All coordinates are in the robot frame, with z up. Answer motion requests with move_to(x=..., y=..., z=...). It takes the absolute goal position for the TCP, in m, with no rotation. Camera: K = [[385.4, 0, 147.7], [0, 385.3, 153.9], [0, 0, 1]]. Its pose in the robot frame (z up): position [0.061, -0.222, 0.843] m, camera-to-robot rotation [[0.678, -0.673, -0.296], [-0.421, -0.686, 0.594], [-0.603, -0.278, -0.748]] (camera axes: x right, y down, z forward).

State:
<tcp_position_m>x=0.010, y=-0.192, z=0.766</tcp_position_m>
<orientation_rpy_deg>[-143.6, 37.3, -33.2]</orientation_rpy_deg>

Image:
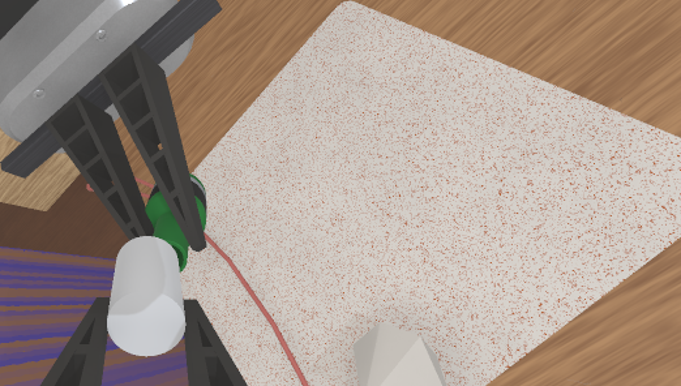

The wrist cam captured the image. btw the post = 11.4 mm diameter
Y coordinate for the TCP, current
-0.192
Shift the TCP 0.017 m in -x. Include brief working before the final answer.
Now at x=0.010, y=-0.192, z=0.766
Move by x=-0.017, y=0.000, z=0.000
x: 0.010 - 0.017 = -0.007
y: -0.192 + 0.000 = -0.192
z: 0.766 + 0.000 = 0.766
So: move_to(x=-0.007, y=-0.192, z=0.766)
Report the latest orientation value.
[-143.6, 37.3, -33.2]
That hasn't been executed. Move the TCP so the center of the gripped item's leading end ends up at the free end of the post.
move_to(x=0.012, y=-0.192, z=0.759)
